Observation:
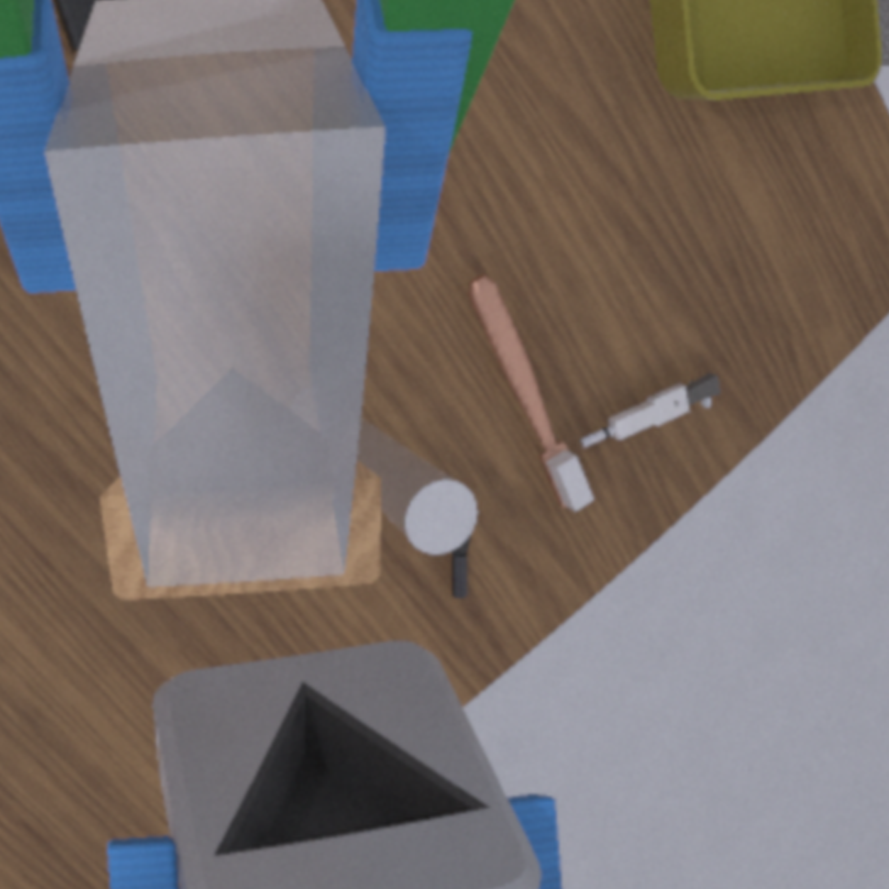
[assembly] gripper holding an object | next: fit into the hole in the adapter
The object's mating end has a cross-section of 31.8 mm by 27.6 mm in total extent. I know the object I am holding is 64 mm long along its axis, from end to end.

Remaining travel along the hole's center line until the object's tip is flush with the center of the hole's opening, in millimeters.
28.3 mm
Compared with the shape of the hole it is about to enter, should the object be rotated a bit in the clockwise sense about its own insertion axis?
No
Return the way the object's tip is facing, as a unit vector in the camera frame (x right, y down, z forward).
[0.09, 0.88, 0.46]
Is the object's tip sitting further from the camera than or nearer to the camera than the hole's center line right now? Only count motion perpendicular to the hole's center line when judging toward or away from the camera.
further
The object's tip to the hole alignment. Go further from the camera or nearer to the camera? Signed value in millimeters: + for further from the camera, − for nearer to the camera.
-12.8
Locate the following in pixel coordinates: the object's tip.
x=244, y=548
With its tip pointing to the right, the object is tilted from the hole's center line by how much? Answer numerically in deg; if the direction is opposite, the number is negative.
1.0
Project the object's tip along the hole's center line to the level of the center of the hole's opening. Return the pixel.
x=250, y=715
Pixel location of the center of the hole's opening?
x=336, y=778
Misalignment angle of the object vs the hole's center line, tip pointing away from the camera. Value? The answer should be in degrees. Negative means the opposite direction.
4.3
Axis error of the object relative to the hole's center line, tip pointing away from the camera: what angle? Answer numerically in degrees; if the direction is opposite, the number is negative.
4.3
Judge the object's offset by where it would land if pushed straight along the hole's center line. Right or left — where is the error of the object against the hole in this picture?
Left
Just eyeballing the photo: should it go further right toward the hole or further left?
It should go further right.
